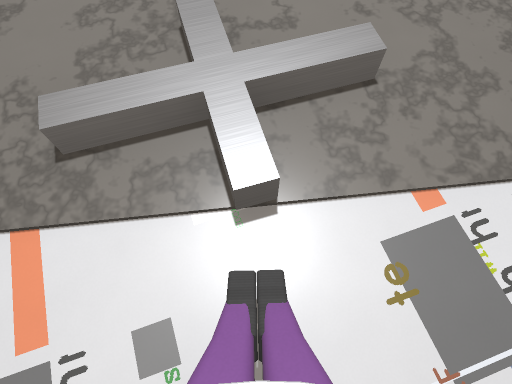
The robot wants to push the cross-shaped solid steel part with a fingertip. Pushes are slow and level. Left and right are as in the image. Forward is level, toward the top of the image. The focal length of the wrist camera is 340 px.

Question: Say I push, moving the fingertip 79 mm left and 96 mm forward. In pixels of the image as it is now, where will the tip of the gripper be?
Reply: (86, 75)

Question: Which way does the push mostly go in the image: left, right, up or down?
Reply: up

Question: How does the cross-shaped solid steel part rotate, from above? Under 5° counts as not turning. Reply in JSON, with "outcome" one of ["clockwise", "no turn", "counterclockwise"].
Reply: {"outcome": "clockwise"}

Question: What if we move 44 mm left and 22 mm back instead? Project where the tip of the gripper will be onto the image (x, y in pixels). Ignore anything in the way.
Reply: (120, 354)

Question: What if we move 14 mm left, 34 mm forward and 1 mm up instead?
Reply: (220, 192)

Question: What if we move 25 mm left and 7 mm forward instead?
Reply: (186, 263)

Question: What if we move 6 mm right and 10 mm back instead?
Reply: (275, 312)
